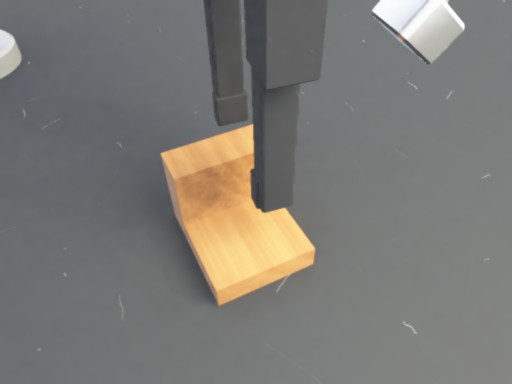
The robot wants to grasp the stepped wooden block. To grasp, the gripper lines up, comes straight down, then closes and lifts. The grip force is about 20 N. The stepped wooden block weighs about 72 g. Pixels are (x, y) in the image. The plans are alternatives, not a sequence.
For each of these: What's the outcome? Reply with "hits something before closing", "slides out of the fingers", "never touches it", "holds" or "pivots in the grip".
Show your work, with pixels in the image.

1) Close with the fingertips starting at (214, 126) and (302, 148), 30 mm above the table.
Way in: clear.
Between the pads: nothing. They close 6 mm to the side of it.
Answer: never touches it

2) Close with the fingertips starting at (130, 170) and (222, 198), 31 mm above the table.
Way in: a finger hits the stepped wooden block at (227, 160).
Answer: hits something before closing

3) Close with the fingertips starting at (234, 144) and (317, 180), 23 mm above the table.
Way in: clear.
The fingers overlap it by 29 mm from their tips.
They meet a corner or a slope.
That's too steep for friction to hold.
Answer: slides out of the fingers
